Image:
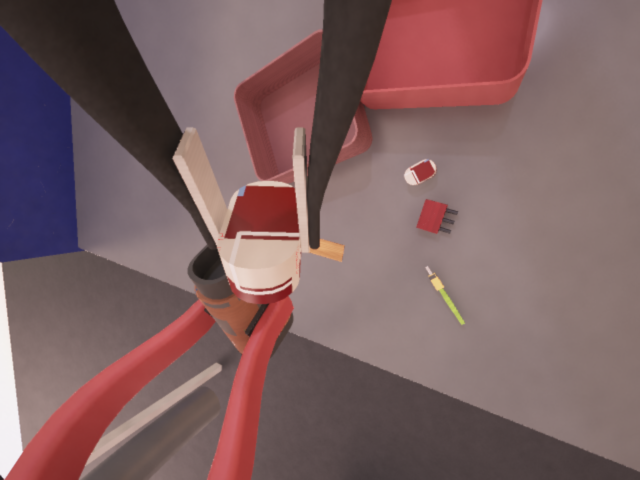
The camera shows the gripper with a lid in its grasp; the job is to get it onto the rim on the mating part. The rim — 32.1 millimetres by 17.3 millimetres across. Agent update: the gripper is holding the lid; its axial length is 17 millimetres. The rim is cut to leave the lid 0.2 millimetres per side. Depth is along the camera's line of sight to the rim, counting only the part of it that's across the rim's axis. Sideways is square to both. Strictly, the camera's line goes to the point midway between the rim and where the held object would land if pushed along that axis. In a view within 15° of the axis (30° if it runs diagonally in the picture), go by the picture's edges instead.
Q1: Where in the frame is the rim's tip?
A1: (226, 249)

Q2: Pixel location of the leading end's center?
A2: (268, 256)

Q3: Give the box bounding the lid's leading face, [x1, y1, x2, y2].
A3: [229, 218, 302, 304]

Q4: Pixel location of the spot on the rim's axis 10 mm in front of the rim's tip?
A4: (216, 231)

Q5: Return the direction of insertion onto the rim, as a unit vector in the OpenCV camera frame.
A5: [0.08, 0.66, 0.75]

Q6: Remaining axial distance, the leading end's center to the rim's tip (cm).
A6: 0.6 cm

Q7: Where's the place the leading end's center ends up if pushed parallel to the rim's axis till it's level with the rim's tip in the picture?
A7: (271, 265)

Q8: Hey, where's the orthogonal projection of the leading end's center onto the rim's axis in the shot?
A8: (221, 239)

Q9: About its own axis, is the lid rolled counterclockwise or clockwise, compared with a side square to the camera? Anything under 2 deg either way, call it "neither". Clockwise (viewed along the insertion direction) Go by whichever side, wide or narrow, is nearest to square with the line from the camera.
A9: Clockwise

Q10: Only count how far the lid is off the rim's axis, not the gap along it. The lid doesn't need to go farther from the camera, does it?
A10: Yes, it does.

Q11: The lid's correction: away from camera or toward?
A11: Away from the camera.

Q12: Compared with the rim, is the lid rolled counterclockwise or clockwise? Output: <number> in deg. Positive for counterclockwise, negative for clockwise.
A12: 28

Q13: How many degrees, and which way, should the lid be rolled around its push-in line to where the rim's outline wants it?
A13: 28° clockwise.
